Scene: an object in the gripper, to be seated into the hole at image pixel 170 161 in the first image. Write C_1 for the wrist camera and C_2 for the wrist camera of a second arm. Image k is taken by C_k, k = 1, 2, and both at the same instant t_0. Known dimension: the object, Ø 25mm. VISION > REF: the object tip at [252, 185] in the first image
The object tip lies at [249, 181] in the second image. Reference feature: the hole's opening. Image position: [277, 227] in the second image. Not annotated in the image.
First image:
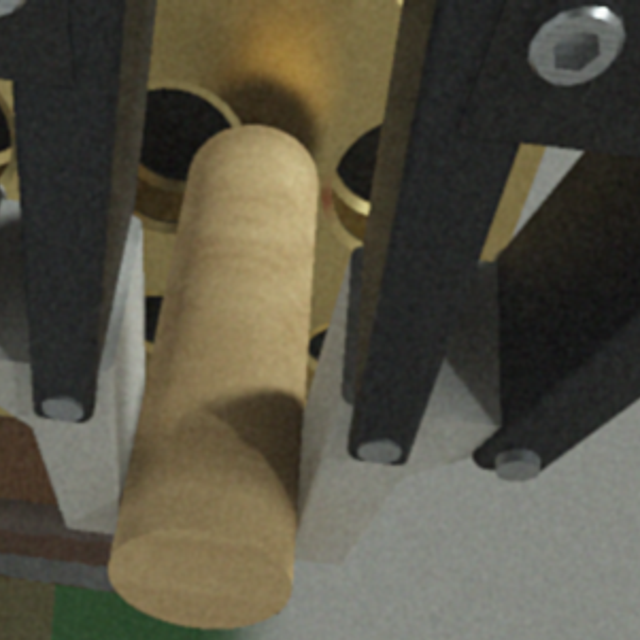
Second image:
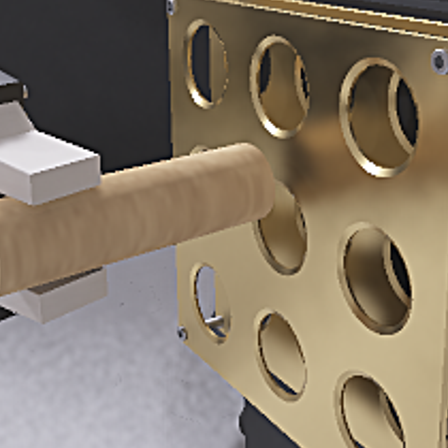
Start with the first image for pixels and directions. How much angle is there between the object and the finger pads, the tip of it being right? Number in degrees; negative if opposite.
-0.1
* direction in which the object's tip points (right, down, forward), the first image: [0.13, -0.80, 0.58]
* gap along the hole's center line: 9.5 mm
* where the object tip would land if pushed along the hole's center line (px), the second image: [274, 176]
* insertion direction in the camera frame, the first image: [0.12, -0.73, 0.67]
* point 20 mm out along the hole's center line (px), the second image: [226, 240]
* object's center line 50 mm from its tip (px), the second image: [114, 216]

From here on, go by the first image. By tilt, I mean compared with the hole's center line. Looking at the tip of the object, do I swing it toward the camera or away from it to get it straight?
Away

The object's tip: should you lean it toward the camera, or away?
away

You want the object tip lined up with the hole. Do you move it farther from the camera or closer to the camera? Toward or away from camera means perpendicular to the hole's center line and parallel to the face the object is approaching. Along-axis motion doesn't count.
farther
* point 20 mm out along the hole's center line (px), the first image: [156, 212]
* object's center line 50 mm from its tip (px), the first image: [227, 370]
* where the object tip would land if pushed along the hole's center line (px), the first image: [255, 162]

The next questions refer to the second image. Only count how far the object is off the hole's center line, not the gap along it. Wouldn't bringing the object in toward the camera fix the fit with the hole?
No

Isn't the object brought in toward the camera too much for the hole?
Yes
